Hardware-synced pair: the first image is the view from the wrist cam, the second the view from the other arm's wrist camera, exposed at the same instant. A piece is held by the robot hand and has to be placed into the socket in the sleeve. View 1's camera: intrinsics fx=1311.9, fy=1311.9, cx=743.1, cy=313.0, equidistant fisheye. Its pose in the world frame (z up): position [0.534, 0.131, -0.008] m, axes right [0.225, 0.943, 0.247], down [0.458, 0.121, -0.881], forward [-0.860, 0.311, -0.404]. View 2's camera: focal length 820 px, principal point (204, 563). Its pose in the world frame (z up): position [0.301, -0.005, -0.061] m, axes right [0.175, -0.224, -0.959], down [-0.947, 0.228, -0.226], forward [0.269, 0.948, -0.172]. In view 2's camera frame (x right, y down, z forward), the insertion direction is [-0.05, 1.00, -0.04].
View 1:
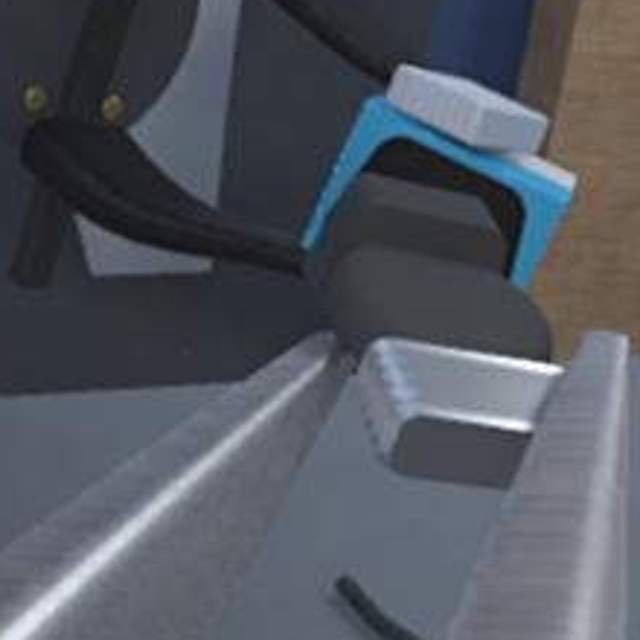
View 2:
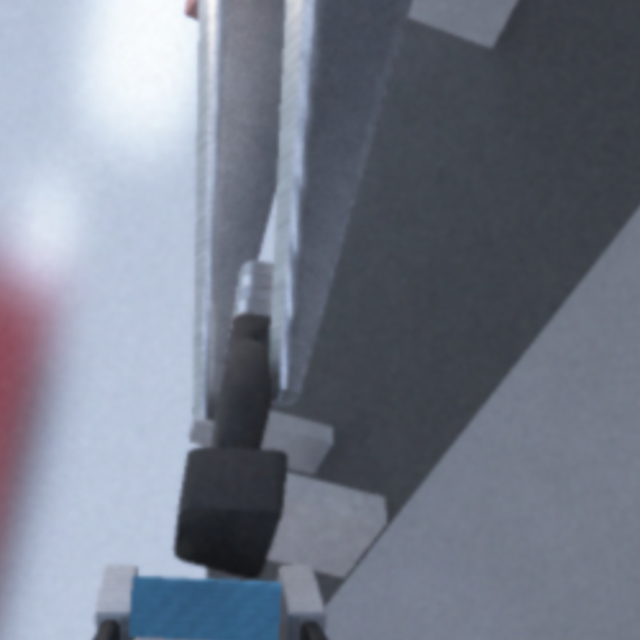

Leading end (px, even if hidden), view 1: (402, 236)
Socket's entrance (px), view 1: (431, 224)
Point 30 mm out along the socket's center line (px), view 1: (395, 268)
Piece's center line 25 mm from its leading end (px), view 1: (437, 314)
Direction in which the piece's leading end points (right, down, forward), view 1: [-0.41, -0.48, 0.78]
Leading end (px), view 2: (223, 542)
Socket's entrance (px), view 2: (212, 580)
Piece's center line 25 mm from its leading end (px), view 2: (237, 435)
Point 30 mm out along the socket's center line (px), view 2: (219, 427)
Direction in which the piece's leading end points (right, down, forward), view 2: [-0.13, 0.88, -0.45]
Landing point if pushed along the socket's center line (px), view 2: (221, 580)
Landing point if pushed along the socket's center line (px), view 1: (410, 227)

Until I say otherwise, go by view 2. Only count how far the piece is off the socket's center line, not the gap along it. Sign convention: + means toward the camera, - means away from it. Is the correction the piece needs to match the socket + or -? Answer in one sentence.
The correction is -.

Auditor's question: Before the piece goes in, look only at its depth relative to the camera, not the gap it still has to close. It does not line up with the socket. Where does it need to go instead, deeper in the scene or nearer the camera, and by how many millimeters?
Deeper in the scene, 2.9 mm

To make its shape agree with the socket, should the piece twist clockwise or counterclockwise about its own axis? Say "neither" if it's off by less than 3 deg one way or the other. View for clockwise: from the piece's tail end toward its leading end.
Clockwise

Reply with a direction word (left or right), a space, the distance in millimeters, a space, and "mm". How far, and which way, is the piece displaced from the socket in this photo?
right 1.8 mm

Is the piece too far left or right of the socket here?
right

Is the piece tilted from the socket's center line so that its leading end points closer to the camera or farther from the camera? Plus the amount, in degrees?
25 deg closer

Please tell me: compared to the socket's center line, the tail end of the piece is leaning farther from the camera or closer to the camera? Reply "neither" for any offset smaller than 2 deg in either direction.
Farther

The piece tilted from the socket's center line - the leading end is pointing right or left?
Left

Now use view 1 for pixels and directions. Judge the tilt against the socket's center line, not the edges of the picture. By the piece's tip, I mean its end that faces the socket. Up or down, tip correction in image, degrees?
Down 14°

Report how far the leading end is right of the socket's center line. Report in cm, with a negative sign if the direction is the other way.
-0.34

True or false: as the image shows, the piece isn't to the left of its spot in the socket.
False
